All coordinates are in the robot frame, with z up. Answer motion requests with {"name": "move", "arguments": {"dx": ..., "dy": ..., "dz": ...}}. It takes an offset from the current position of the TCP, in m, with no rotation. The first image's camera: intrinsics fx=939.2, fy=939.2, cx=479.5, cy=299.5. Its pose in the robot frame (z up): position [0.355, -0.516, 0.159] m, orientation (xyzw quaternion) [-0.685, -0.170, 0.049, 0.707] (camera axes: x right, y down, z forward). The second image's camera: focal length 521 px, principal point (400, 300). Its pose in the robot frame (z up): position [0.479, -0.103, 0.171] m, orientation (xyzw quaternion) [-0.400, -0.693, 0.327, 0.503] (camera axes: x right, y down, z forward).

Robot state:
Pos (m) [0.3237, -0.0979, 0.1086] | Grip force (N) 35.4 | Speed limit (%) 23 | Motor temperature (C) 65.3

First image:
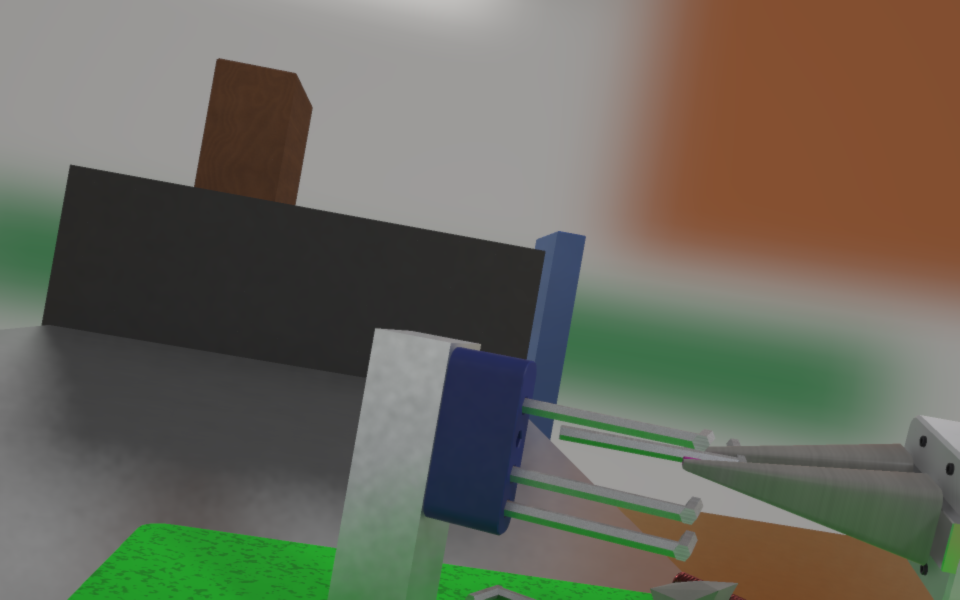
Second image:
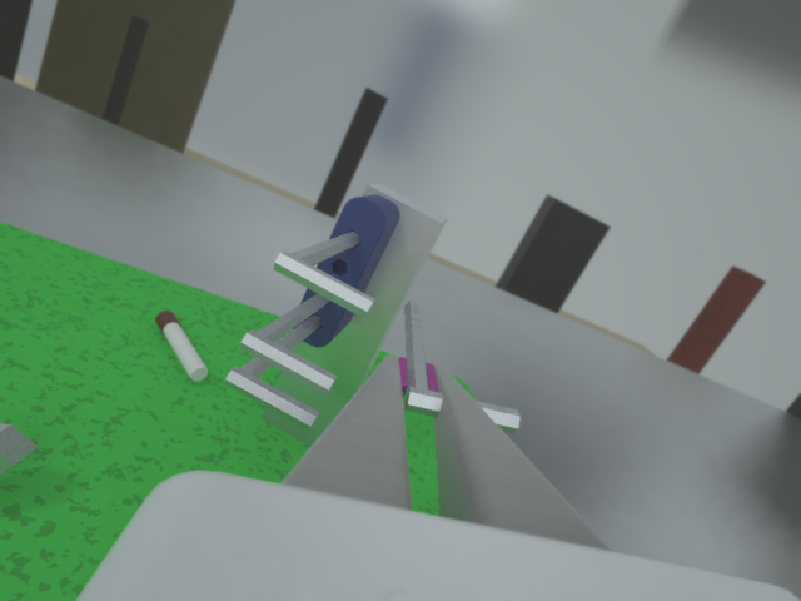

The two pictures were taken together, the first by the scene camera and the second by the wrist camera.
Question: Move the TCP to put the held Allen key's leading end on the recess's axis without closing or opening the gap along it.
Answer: {"name": "move", "arguments": {"dx": -0.0002, "dy": -0.0365, "dz": -0.0022}}
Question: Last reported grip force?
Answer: 35.4 N
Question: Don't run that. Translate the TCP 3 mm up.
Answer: {"name": "move", "arguments": {"dx": 0.0000, "dy": 0.0000, "dz": 0.0030}}
